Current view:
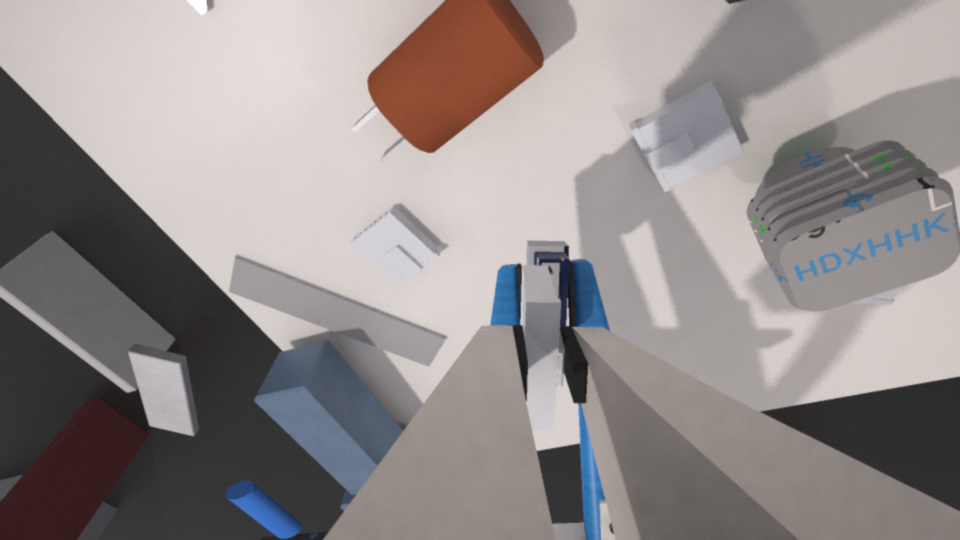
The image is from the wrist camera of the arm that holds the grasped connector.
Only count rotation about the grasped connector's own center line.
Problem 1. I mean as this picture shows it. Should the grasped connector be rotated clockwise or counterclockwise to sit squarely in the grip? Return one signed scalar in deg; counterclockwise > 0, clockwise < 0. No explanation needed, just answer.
0
